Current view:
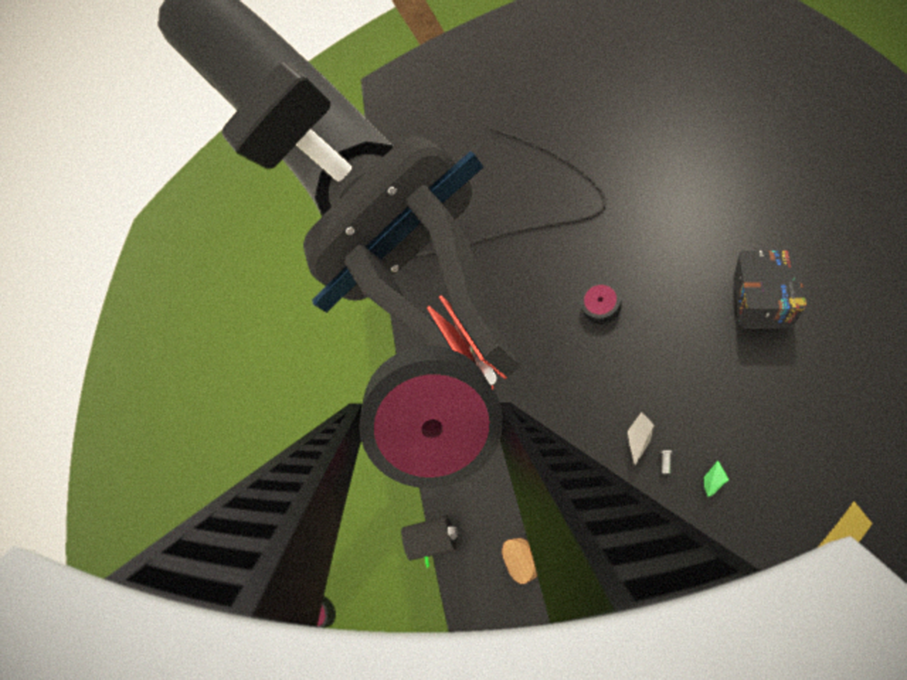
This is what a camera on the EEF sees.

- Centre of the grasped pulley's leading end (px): (428, 407)
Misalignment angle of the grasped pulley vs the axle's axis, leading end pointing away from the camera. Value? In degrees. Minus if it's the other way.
-2.4
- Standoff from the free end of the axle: 26 mm
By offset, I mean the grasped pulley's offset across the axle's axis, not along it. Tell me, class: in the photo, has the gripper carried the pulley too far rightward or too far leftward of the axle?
It has carried it too far leftward.
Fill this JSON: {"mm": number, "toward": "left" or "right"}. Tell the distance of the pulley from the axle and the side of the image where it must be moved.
{"mm": 23, "toward": "right"}
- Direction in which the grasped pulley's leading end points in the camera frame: [-0.12, -0.26, 0.96]
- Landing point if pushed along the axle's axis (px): (427, 380)
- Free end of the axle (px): (489, 378)
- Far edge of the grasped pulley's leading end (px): (443, 460)
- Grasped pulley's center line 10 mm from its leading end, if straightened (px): (428, 421)
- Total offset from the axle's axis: 23 mm
